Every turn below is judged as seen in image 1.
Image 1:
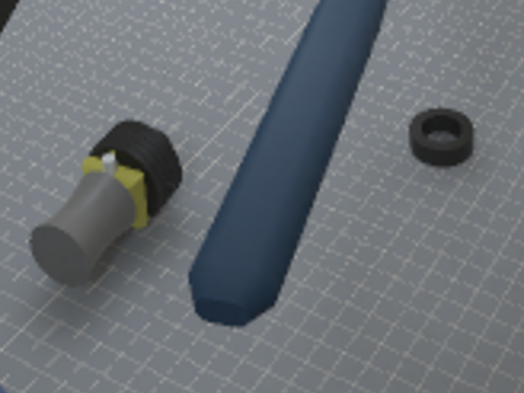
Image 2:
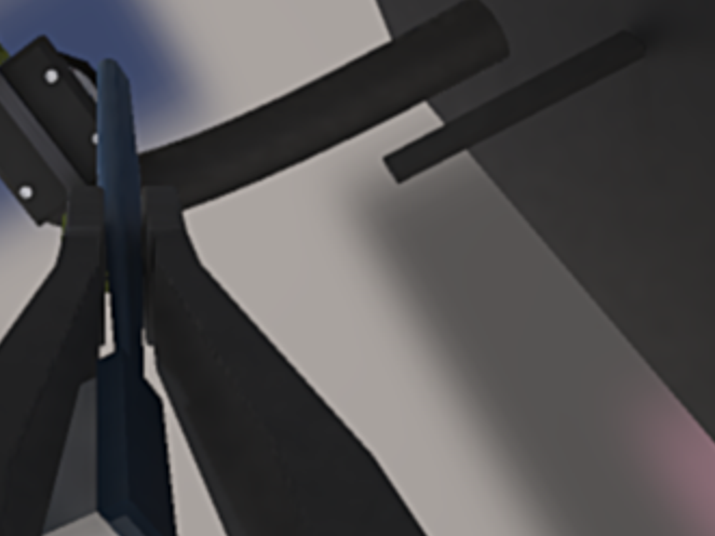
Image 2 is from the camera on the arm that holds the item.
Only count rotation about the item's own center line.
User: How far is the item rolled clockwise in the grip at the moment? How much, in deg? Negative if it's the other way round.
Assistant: +32
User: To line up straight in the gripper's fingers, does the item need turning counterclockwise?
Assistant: yes
